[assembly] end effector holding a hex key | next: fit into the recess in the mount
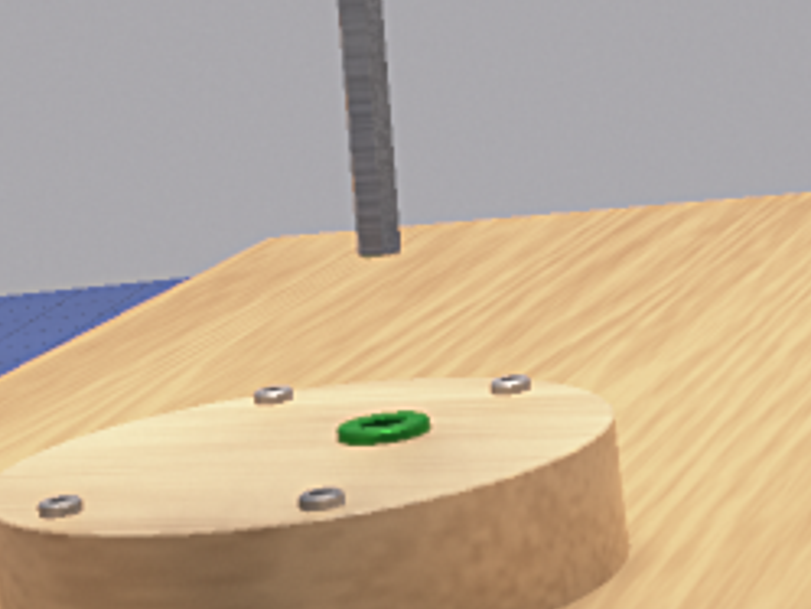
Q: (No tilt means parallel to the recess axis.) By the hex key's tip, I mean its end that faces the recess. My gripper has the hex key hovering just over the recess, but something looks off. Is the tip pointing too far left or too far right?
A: Too far left.
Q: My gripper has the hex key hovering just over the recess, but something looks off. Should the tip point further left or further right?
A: Further right.
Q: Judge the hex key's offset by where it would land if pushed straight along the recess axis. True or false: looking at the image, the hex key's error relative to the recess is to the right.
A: True
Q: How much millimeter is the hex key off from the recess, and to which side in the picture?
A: 3.0 mm to the right
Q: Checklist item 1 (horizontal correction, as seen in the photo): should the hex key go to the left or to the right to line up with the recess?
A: Left
